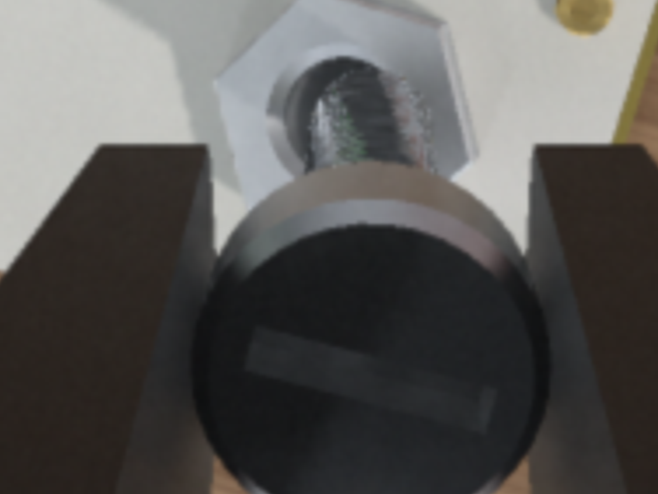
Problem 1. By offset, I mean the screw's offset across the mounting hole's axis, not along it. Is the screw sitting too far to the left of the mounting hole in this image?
No
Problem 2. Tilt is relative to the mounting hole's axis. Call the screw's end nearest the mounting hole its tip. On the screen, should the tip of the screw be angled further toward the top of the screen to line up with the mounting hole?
No
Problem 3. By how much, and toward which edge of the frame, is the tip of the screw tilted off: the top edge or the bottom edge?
5° toward the top edge
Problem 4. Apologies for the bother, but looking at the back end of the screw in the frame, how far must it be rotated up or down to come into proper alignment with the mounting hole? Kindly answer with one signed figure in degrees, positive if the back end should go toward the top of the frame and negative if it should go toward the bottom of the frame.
+5°
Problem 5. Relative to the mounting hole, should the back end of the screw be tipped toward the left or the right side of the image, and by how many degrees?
Toward the left side, 10 degrees
